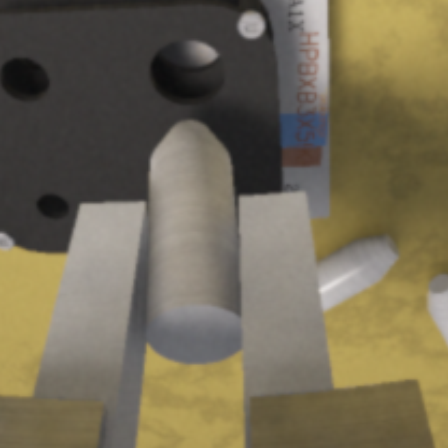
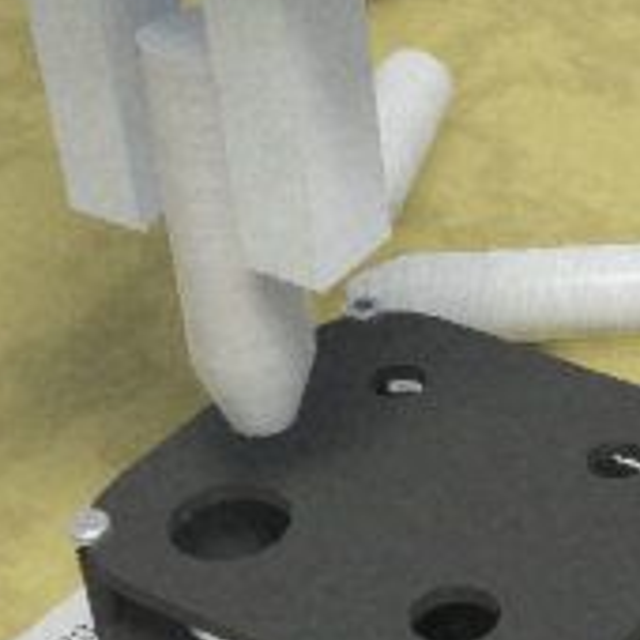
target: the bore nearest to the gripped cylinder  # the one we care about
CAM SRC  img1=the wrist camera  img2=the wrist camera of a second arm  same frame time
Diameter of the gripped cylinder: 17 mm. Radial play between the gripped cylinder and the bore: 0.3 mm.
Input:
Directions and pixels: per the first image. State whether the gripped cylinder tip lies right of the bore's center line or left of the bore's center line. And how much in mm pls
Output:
1.5 mm right
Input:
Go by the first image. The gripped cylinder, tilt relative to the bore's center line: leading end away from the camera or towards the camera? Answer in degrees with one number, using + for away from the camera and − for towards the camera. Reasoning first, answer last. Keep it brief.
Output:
Leading end at (189, 136)
50 mm back along its center line: (196, 307)
If it were straight, that would be at (181, 297)
The difference has a component of 9.7 px away from the camera
At about 3.84 px/mm, that's 9.7 / 3.84 = 2.5 mm
Its tail end leans asin(2.5 / 50) = 3° that way, so its leading end points towards the camera
Answer: -3
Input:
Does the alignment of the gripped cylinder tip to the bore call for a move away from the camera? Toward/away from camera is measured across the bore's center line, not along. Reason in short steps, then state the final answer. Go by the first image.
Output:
The first image: leading end at (189, 136), bore at (187, 73)
The second image: leading end at (263, 418), bore at (229, 520)
Let g be the gap along the axis, d the offset away from the first image's camera, and s the offset to the right in the first image
s ≈ 1.5 mm
In the first image it looks 14.1 mm out along the axis: 0.5 g + 0.87 d - 0.01 s = 14.1
In the second image it looks 13.2 mm out along the axis: 0.79 g + 0.35 d + 0.5 s = 13.2
Solving: g = 11.5 mm, d = 9.6 mm
Answer: No
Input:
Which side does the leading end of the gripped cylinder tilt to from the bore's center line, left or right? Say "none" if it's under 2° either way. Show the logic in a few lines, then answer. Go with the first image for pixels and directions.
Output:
Leading end at (189, 136)
50 mm back along its center line: (196, 307)
If it were straight, that would be at (181, 297)
The difference has a component of 15.4 px right
At about 5.91 px/mm, that's 15.4 / 5.91 = 2.6 mm
Its tail end leans asin(2.6 / 50) = 3° that way, so its leading end points left
Answer: Left
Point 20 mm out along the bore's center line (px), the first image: (183, 120)
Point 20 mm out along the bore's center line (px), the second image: (207, 403)
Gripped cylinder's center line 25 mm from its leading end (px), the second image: (238, 257)
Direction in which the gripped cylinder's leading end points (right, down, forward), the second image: [0.06, 0.81, 0.58]
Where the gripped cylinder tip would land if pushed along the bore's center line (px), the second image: (274, 483)
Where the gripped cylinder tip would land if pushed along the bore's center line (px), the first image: (191, 109)
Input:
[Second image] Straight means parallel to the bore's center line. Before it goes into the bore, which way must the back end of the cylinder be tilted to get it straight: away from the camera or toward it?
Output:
The back end must be tilted 4° toward the camera.
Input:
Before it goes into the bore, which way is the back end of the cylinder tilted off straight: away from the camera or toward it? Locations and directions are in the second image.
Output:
The back end is tilted 4° away from the camera.
